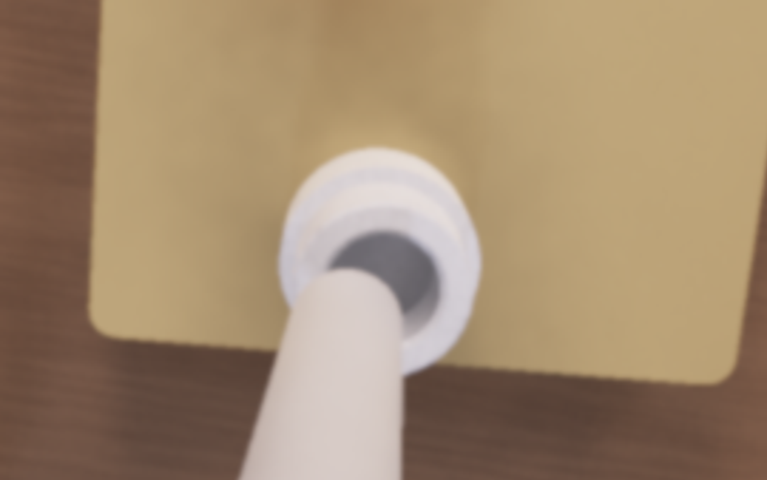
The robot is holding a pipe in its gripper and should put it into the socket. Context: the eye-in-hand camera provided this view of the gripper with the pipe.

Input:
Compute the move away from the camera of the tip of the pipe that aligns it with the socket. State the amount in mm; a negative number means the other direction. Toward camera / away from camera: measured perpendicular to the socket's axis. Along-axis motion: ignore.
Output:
-1.7
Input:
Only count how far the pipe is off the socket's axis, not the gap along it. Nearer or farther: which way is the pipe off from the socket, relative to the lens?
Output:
Farther
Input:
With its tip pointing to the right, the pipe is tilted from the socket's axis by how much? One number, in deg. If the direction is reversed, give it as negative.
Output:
3
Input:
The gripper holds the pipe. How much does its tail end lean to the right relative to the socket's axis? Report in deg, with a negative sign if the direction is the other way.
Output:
-3
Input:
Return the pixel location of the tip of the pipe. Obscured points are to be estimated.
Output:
(346, 323)
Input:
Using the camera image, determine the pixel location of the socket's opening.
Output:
(383, 291)
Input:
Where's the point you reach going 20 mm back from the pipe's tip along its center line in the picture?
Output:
(337, 378)
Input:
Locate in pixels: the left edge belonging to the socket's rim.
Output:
(325, 295)
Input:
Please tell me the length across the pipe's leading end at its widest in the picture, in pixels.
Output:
112
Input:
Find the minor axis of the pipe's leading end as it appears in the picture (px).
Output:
106
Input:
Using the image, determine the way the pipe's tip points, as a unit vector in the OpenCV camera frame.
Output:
[0.09, -0.22, 0.97]
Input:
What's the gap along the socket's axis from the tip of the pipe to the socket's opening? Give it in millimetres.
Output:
Unclear when looking along the axis: about 0 to 12 mm. A side view would help.
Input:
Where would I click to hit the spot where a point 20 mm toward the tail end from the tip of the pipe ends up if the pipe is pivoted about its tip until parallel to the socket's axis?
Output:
(347, 379)
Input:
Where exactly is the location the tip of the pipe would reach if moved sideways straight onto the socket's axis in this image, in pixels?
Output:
(385, 306)
